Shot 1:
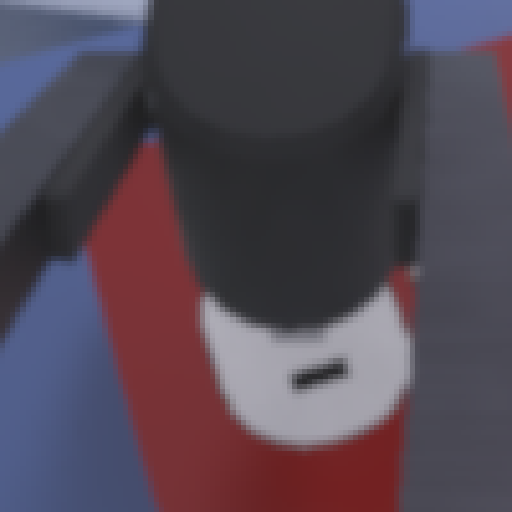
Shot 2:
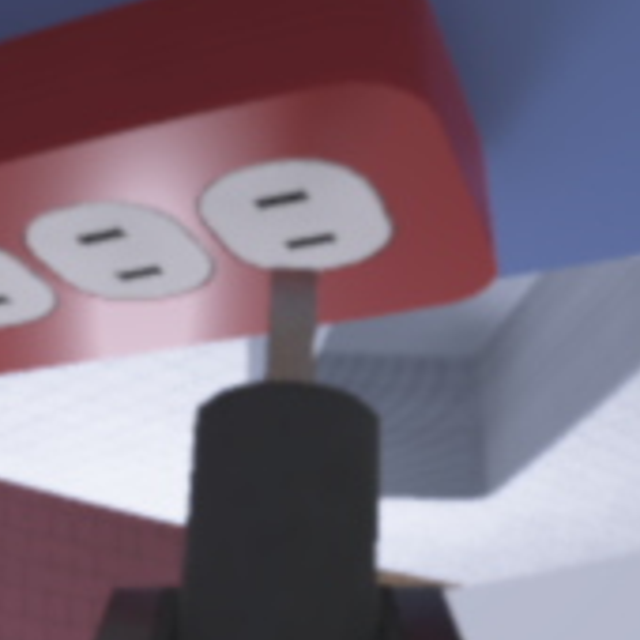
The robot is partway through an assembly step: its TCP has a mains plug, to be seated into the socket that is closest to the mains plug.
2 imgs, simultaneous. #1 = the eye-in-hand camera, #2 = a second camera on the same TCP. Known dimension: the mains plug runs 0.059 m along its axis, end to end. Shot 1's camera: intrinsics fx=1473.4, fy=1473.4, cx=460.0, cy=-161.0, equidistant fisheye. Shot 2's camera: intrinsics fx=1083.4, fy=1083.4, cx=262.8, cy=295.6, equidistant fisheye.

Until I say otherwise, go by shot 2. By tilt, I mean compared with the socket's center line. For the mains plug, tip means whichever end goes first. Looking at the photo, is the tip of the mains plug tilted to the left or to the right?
To the right.

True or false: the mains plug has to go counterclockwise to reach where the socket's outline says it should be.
True.
